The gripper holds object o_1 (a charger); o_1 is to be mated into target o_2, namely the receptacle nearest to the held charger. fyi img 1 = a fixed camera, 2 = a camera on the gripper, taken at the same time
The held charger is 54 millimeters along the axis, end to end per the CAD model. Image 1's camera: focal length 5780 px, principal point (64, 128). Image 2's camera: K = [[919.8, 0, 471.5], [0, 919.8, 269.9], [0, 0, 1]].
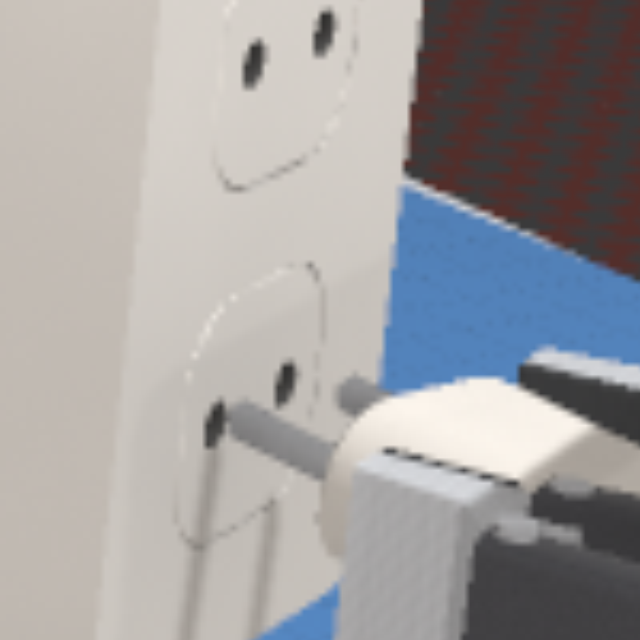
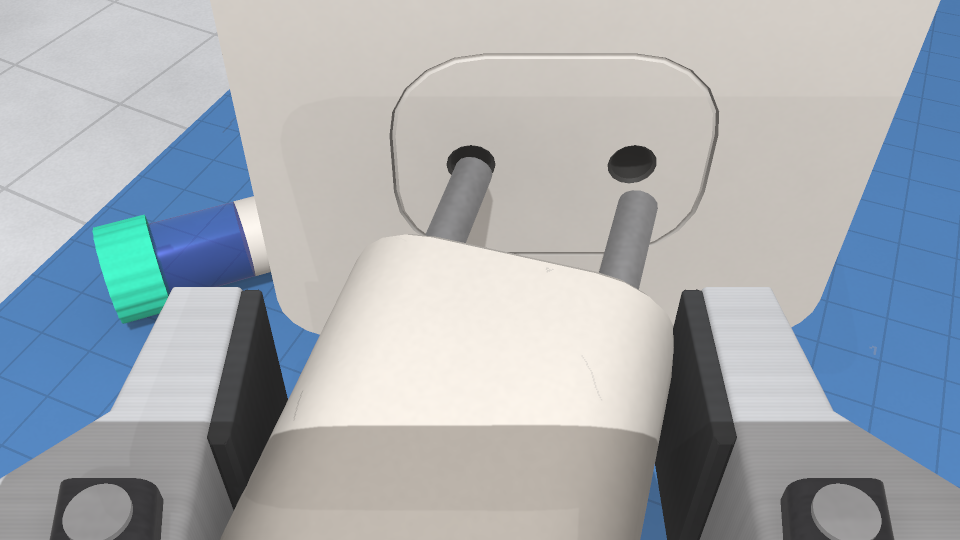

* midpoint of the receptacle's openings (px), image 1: (251, 403)
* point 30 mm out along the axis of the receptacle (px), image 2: (570, 365)
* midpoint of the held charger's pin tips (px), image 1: (291, 403)
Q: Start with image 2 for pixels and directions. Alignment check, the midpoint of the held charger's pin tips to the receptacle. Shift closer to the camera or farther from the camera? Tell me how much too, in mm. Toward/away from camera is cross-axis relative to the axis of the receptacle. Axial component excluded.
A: farther, 1.1 mm
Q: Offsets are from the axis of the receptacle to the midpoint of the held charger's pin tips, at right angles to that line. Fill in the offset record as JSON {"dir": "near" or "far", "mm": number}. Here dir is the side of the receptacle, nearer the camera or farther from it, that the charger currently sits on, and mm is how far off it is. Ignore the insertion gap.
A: {"dir": "near", "mm": 1.1}
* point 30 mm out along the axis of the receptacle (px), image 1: (490, 463)
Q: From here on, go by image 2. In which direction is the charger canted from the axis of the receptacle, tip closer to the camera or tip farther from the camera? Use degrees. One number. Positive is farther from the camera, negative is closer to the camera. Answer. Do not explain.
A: -3
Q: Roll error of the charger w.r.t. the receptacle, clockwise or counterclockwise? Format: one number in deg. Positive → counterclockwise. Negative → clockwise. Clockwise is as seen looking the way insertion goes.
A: 0
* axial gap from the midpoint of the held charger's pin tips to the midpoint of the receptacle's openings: 4.9 mm
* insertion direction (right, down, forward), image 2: [0.00, -0.72, 0.70]
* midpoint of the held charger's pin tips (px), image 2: (555, 184)
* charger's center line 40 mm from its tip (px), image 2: (449, 501)
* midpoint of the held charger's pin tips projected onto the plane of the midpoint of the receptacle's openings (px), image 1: (252, 394)
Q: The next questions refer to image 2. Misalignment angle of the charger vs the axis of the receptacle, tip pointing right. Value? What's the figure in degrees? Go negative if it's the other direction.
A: +17
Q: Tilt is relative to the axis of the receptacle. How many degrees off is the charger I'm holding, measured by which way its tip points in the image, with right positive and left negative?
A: 17°
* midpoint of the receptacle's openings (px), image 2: (551, 164)
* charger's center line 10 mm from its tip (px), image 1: (355, 436)
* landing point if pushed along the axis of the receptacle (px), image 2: (552, 157)
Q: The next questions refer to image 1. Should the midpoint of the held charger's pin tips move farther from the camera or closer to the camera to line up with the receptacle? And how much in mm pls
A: farther, 0.3 mm
